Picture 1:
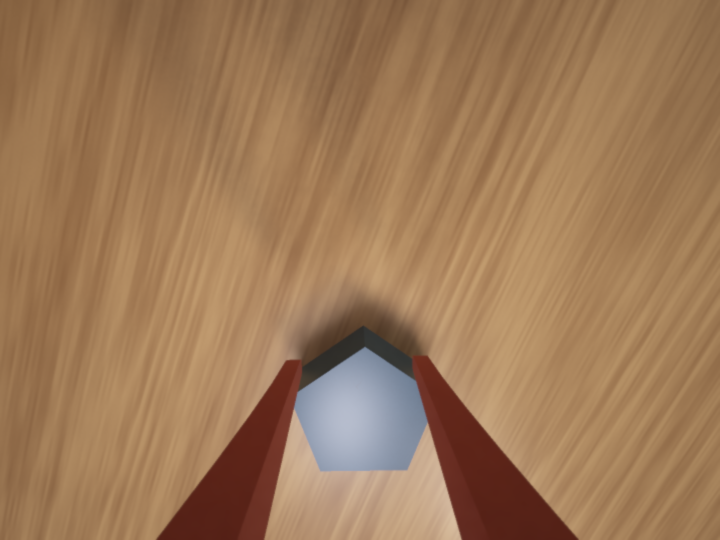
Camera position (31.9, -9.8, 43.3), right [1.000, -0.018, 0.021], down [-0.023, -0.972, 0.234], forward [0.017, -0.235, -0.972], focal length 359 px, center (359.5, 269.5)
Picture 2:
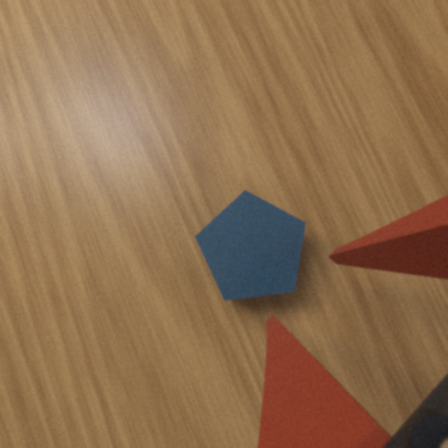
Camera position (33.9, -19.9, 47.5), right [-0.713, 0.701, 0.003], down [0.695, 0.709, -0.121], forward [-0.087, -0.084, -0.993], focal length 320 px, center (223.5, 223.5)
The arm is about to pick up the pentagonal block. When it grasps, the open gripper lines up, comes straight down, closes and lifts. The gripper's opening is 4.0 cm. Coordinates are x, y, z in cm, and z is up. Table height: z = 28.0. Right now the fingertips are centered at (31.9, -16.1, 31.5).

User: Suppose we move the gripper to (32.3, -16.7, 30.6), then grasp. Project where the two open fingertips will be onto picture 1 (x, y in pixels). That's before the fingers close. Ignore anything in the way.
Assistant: (313, 368) and (416, 365)

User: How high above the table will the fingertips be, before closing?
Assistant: 2.6 cm

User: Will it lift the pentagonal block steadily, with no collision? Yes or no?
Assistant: No

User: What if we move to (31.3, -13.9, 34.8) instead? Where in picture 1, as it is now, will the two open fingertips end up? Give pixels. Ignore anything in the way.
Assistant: (255, 351) and (412, 346)

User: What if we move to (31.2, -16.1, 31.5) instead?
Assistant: (281, 365) and (391, 361)

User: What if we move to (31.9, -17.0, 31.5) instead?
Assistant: (303, 387) and (412, 383)

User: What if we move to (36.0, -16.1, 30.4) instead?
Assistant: (410, 348) and (511, 345)

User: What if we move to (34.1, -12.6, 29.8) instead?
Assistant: (358, 257) and (461, 255)

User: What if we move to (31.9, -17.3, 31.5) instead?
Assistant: (303, 392) and (411, 389)
